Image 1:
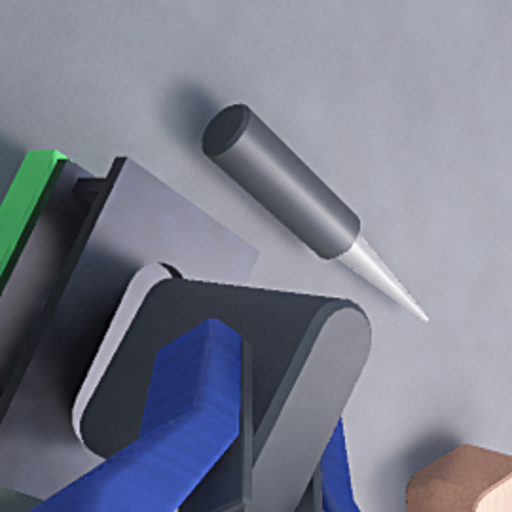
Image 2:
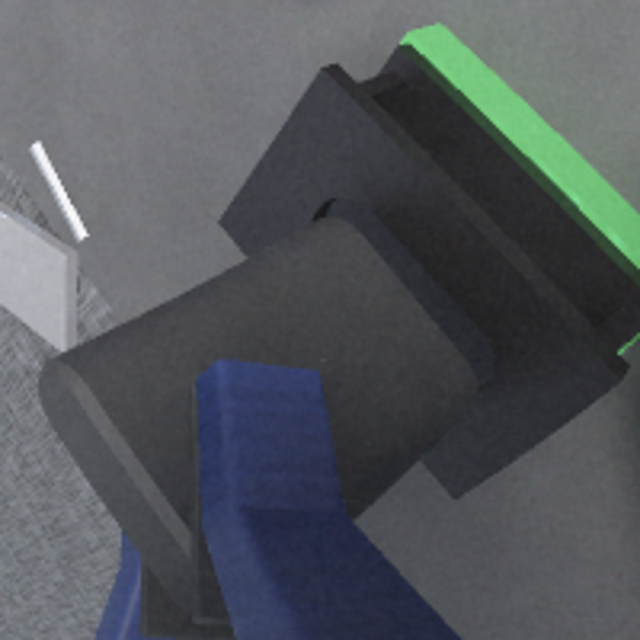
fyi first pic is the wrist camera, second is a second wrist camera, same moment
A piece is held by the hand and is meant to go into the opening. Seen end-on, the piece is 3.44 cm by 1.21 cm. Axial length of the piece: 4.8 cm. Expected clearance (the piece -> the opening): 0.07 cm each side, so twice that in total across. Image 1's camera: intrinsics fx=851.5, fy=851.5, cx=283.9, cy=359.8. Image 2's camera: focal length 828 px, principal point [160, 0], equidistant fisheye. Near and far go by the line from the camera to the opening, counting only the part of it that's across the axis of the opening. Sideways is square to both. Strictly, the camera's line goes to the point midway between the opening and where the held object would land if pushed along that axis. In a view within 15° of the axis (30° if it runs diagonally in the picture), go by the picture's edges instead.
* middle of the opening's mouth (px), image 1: [132, 355]
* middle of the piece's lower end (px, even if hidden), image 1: [139, 365]
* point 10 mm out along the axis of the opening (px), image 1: [164, 364]
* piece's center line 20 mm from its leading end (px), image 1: [199, 383]
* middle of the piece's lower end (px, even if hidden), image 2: [393, 314]
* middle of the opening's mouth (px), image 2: [398, 298]
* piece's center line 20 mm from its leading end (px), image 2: [300, 384]
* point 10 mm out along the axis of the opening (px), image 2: [358, 326]
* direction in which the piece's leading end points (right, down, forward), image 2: [0.75, -0.17, 0.64]
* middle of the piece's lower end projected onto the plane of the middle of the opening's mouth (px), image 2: [405, 306]
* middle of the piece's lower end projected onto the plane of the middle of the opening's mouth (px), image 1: [129, 362]
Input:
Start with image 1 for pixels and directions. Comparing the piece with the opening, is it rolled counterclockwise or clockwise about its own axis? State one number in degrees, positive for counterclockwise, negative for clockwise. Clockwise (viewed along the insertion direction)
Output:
-4
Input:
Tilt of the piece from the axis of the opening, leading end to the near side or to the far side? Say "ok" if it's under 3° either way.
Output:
far side
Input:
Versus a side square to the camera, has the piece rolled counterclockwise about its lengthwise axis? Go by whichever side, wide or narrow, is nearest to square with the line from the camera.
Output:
no
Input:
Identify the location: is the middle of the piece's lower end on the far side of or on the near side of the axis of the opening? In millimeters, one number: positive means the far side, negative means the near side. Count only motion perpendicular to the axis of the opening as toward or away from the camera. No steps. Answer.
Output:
0
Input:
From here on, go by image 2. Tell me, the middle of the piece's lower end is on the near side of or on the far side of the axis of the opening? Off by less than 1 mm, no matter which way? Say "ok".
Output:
ok
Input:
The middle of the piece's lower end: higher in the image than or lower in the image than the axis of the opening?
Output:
lower
